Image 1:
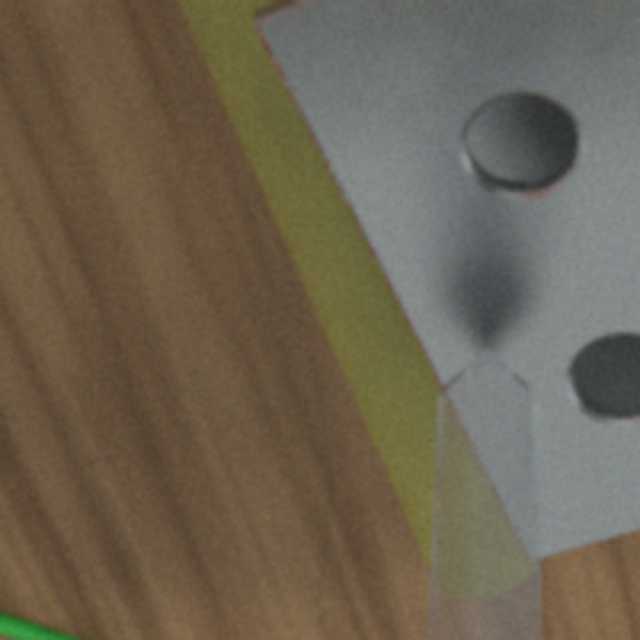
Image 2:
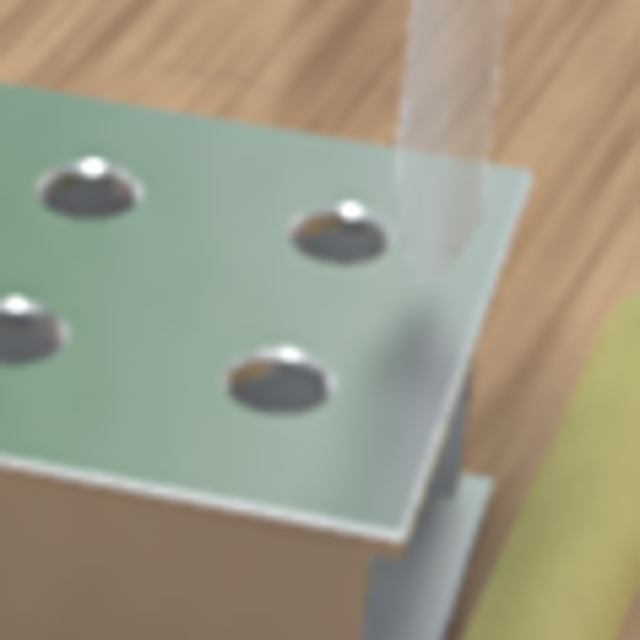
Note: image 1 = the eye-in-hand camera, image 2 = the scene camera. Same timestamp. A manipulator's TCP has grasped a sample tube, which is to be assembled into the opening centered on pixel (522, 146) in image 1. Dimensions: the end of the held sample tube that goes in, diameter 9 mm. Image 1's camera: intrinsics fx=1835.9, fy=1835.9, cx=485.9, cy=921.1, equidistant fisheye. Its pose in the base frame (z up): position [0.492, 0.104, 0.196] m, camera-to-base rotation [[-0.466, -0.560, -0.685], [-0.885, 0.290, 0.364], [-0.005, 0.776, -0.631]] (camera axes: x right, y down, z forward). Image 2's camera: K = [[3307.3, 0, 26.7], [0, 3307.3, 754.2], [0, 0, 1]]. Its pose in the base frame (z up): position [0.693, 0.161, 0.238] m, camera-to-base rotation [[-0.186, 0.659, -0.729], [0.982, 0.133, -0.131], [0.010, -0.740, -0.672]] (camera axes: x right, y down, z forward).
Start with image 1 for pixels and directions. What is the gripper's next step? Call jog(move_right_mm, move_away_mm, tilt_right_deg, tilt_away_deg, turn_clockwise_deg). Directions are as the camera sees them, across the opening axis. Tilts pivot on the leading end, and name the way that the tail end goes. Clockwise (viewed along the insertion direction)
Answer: jog(3.4, -22.0, 0, 0, 0)
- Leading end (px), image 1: (487, 359)
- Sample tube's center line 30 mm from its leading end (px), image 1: (485, 556)
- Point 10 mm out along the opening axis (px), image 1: (523, 198)
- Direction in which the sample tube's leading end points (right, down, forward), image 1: [0.01, -0.78, 0.63]
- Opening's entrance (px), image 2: (278, 382)
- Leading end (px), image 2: (429, 279)
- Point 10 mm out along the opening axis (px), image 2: (284, 298)
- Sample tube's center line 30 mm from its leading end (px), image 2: (457, 18)
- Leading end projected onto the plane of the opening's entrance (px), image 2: (427, 296)
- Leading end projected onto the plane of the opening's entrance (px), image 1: (487, 347)
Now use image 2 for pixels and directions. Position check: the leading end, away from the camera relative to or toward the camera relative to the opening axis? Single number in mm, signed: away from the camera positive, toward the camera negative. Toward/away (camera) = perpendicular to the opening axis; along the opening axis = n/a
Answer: +17
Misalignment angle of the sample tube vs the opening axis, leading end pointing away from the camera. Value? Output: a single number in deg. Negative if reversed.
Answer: 0
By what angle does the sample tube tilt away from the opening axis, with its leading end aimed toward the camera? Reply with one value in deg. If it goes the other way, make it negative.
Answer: 0
